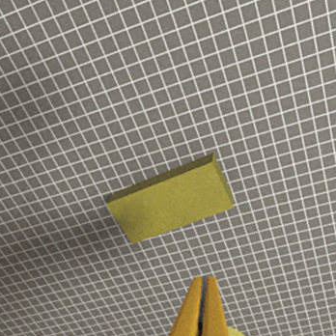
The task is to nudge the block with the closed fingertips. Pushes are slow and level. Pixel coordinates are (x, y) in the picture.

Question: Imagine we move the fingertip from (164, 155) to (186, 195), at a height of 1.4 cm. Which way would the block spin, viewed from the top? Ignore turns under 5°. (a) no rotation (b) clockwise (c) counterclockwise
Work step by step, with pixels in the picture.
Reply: In the picture, it goes mostly down.
The center of mass is at (171, 199).
The push's line passes right of the center of mass.
Pushing down, right of the center of mass, turns it clockwise.
Answer: b
